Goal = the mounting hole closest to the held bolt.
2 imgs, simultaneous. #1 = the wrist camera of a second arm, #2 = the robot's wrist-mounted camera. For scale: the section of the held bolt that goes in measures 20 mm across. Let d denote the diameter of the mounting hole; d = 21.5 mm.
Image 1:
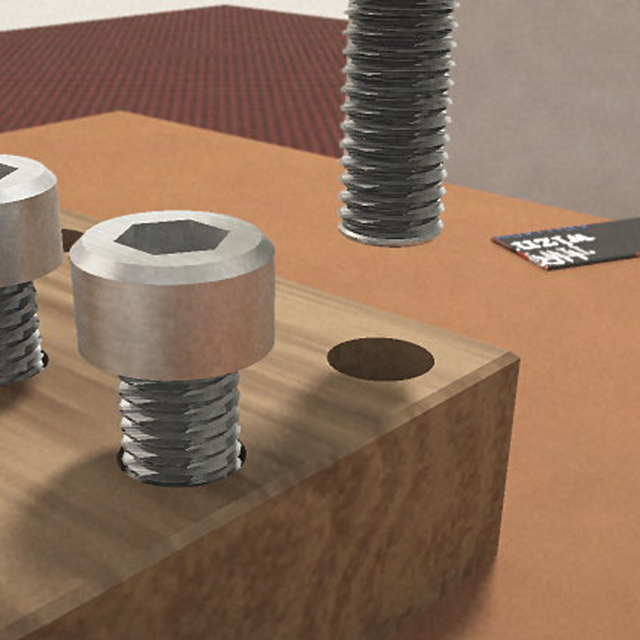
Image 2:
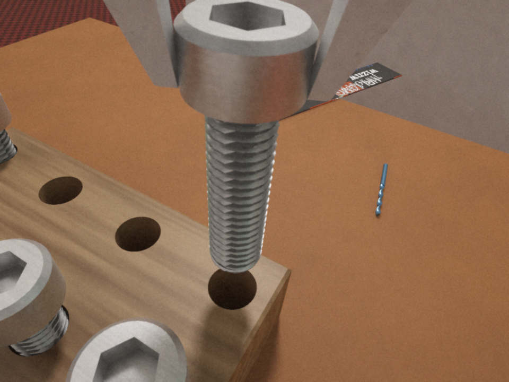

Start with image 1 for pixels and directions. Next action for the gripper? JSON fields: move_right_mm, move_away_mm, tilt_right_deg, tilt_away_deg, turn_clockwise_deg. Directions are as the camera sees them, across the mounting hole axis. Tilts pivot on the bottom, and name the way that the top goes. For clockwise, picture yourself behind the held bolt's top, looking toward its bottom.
{"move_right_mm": -0.4, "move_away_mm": 0.2, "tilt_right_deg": 0, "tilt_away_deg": 0, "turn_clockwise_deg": 0}
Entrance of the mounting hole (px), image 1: [380, 358]
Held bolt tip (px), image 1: [389, 232]
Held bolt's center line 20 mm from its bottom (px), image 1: [395, 124]
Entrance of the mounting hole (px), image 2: [232, 286]
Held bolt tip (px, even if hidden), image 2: [235, 252]
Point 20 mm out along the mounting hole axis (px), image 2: [233, 260]
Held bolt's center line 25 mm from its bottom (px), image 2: [237, 208]
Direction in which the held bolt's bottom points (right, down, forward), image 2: [-0.07, 0.71, 0.70]
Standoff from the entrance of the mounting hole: 26 mm
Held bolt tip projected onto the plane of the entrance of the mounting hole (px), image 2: [233, 286]
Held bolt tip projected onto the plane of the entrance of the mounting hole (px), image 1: [382, 359]
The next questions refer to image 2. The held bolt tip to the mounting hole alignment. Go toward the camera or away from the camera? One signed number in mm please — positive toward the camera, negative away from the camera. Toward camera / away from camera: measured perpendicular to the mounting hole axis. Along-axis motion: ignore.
0
